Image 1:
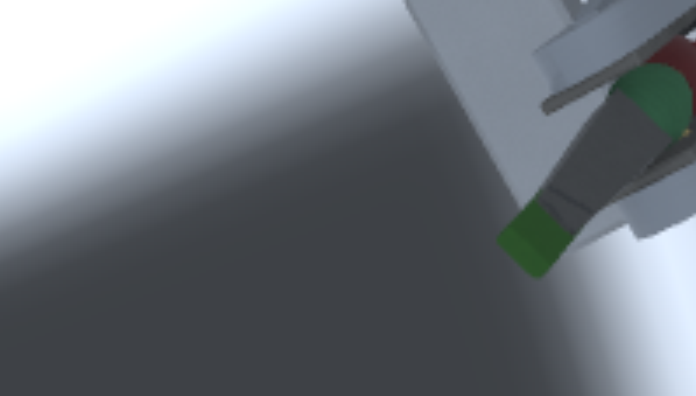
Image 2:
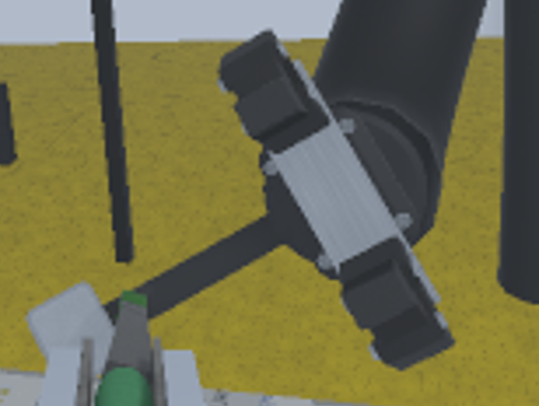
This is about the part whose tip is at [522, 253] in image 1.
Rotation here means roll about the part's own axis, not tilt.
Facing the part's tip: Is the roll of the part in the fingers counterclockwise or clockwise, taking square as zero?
counterclockwise

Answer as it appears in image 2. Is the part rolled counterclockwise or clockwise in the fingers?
clockwise

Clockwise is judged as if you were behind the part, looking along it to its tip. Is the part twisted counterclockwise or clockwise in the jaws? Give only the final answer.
clockwise

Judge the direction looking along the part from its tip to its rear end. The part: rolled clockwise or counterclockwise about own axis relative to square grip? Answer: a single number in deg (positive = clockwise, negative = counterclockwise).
-17
